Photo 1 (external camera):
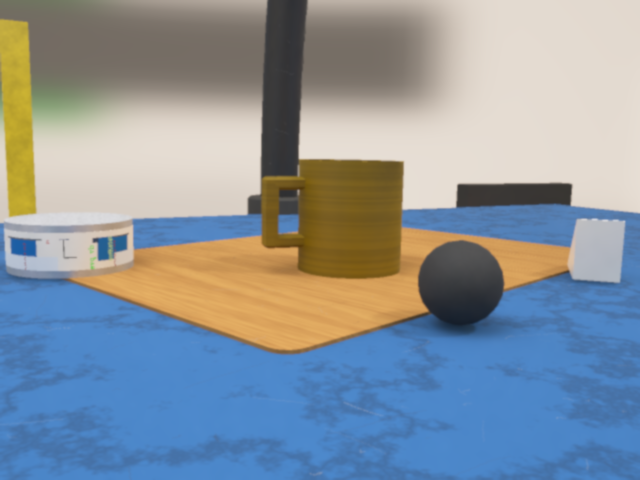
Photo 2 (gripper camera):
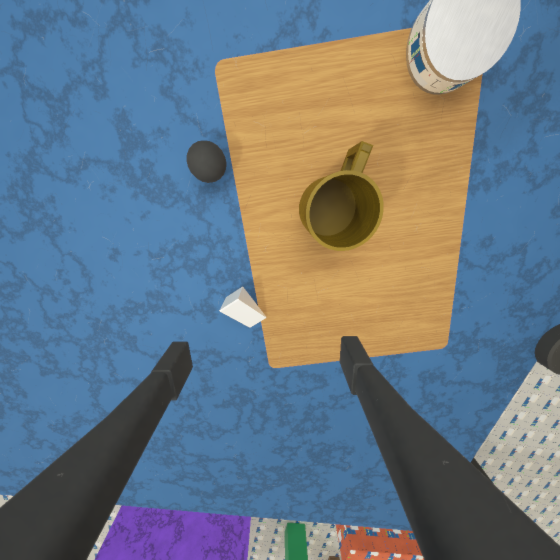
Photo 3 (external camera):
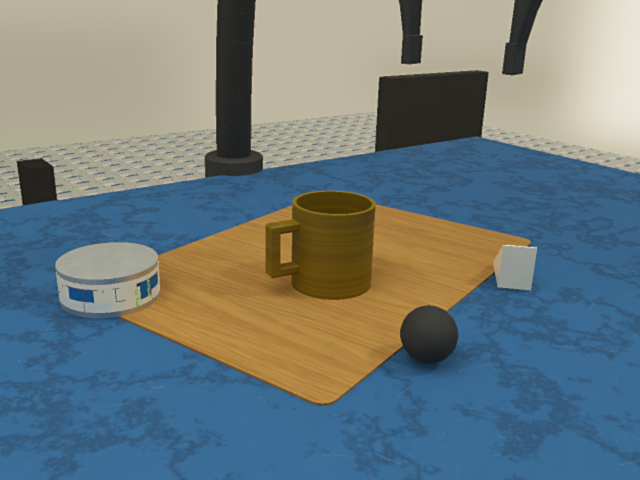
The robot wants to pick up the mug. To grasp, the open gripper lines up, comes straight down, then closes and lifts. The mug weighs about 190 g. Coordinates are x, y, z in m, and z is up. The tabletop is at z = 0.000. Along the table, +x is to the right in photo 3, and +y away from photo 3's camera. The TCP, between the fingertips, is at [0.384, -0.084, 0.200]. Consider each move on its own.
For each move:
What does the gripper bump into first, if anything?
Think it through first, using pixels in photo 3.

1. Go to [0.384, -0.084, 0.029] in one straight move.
Path of the gripper's tip: [458, 68] to [440, 256]
Height above the table: 0.200 m to 0.029 m
Nothing is in the way.
Answer: Nothing

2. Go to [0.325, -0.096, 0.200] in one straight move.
Path of the gripper's tip: [458, 68] to [391, 68]
Height above the table: 0.200 m to 0.200 m
Nothing is in the way.
Answer: Nothing
